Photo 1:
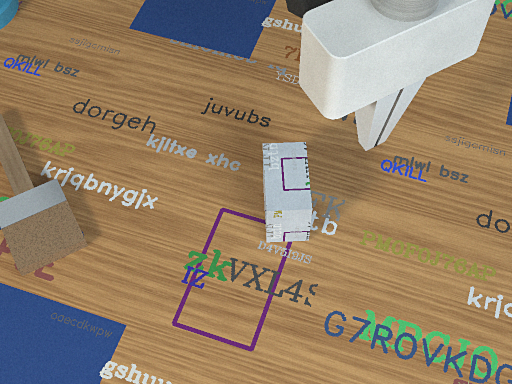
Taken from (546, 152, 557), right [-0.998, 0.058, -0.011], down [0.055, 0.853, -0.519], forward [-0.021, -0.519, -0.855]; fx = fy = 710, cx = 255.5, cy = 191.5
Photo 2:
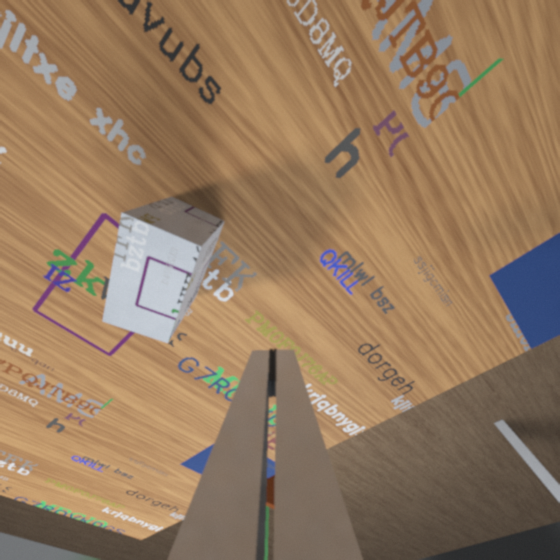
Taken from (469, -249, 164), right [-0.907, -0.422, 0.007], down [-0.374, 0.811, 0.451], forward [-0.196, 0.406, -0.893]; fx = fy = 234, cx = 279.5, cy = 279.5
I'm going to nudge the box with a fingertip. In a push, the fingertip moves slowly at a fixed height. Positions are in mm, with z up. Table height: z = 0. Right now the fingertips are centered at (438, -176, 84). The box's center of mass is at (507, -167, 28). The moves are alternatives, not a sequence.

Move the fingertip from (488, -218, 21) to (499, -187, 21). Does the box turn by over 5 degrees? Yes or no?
No

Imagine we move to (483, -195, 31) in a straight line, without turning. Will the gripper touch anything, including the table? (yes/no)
yes

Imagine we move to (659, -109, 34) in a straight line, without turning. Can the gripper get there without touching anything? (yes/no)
yes
